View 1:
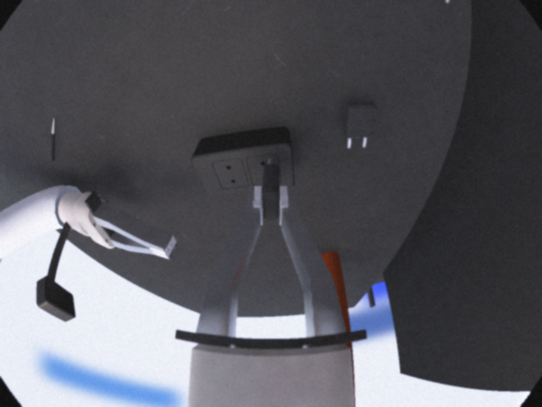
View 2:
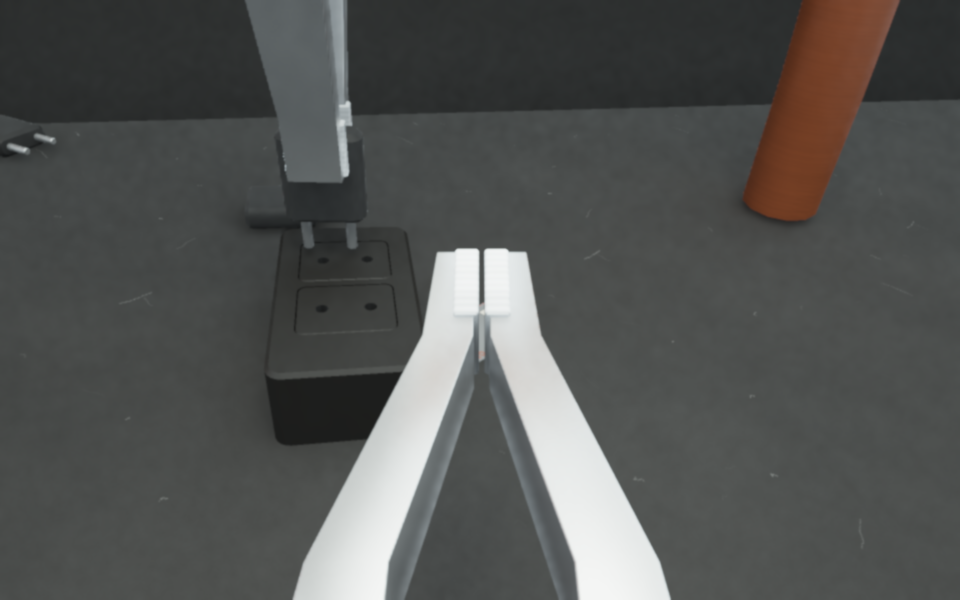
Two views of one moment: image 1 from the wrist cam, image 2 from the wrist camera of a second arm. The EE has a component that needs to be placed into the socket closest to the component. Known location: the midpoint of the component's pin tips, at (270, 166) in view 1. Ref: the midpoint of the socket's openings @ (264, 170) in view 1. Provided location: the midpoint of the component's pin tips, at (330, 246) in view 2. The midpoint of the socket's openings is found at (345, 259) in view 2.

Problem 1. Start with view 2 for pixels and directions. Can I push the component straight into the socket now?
Not yet. Roll the component 7° counterclockwise, as seen from its rear end. Shift the component 5.8 mm right and 7.6 mm toward the camera. Then push it straight in.
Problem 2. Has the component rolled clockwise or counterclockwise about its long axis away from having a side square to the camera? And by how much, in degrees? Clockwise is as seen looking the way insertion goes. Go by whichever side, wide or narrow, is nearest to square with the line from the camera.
10° clockwise
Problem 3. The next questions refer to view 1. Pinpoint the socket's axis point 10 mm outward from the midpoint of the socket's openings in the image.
(264, 177)
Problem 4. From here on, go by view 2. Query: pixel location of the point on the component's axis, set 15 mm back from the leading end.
(327, 217)
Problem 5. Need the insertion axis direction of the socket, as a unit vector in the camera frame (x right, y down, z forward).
[-0.08, 0.80, 0.59]
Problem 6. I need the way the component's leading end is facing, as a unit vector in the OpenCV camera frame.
[-0.05, 0.79, 0.60]
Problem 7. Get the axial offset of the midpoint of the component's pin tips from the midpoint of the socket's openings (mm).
2.4
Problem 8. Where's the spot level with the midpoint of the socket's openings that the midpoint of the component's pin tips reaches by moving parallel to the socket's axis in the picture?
(331, 251)
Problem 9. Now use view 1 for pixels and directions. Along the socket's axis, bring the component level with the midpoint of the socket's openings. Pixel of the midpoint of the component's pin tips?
(270, 165)
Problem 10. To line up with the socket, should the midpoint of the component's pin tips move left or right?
left
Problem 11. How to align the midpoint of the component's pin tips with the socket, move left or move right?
left
